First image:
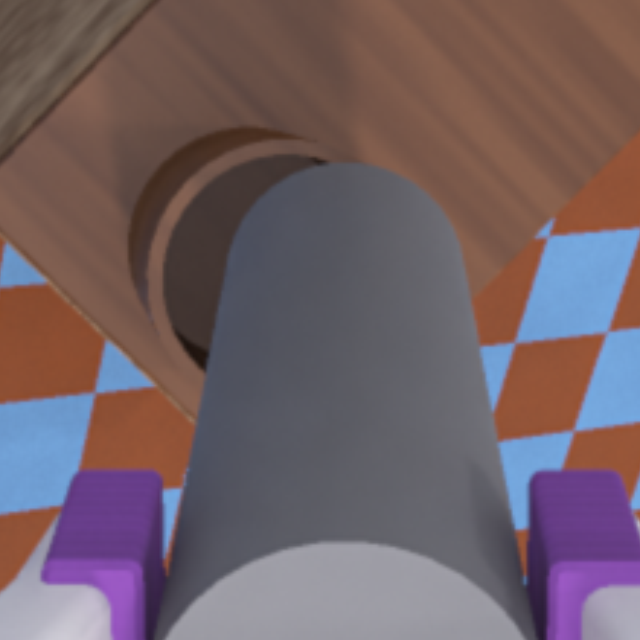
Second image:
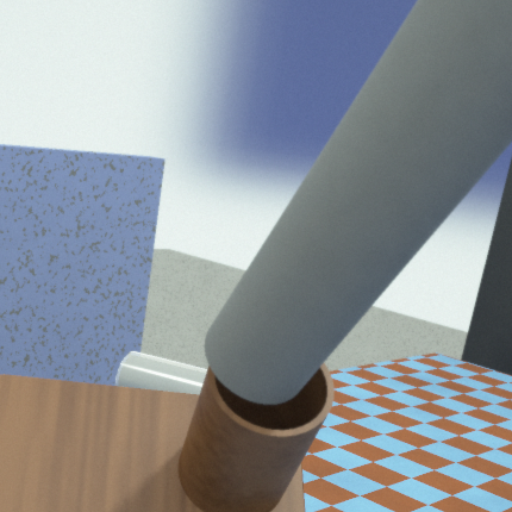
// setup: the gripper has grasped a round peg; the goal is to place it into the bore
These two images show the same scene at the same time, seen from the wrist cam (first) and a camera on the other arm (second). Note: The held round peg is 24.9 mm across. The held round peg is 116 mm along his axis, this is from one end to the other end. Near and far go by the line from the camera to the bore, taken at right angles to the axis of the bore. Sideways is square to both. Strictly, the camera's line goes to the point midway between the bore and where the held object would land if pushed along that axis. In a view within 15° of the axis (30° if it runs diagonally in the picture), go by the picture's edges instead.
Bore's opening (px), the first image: (286, 279)
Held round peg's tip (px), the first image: (345, 280)
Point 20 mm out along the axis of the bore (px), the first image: (308, 297)
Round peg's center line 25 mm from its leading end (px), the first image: (345, 342)
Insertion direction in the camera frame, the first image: [-0.08, -0.16, 0.98]
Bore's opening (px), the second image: (271, 381)
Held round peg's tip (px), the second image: (255, 358)
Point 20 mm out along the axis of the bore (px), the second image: (295, 326)
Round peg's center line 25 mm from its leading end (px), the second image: (306, 288)
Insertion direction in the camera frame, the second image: [-0.12, 0.55, 0.83]
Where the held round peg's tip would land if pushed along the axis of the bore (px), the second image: (252, 364)
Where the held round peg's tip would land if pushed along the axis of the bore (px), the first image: (342, 277)
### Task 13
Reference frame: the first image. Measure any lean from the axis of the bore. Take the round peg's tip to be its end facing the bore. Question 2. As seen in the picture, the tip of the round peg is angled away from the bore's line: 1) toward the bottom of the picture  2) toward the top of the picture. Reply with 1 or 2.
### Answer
2
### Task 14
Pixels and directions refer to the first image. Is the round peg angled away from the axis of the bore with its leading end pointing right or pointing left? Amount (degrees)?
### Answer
Right, 7°
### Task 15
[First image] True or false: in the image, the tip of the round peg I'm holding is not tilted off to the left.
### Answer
True
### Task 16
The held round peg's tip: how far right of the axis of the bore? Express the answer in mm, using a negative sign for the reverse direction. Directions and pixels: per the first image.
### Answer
+6
